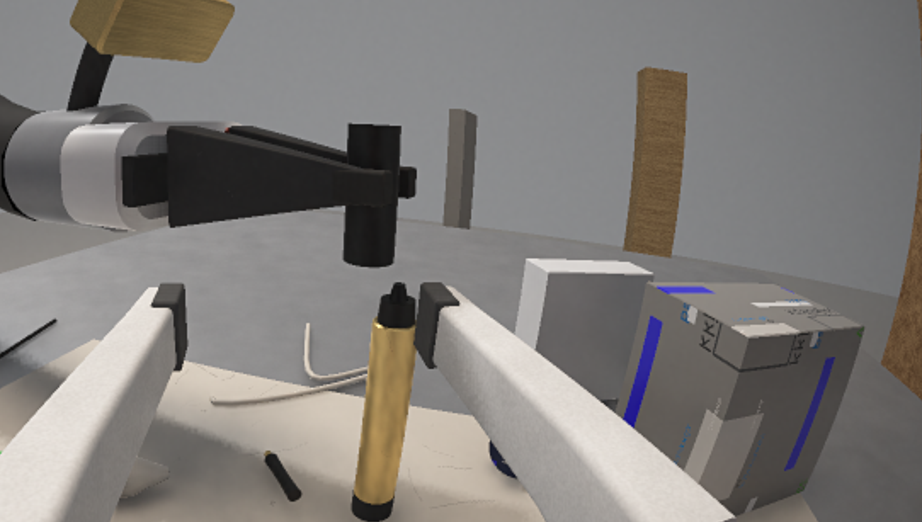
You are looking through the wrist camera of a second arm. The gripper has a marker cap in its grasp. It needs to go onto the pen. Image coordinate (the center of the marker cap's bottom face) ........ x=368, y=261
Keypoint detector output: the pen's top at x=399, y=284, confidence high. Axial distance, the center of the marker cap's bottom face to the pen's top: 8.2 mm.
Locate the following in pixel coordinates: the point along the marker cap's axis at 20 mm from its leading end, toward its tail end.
x=371, y=201
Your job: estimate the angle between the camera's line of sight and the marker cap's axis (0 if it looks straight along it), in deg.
76°
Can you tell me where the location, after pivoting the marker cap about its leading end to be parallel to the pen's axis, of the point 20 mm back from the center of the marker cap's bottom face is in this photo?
x=371, y=201
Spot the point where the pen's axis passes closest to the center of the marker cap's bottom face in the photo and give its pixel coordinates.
x=401, y=260
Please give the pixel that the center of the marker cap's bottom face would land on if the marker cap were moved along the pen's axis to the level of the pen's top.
x=366, y=284
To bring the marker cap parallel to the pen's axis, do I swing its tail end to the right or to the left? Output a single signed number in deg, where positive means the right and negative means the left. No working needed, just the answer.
0
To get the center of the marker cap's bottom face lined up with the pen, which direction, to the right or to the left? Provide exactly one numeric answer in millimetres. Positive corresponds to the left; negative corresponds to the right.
-11
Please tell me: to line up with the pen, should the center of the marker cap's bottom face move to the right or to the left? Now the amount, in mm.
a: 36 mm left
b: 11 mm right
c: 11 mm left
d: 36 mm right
b
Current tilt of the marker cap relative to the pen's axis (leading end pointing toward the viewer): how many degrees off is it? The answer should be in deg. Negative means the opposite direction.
0
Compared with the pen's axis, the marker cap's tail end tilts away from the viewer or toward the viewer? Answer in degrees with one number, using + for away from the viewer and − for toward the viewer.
0
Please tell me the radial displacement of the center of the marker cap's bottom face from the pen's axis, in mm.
12 mm
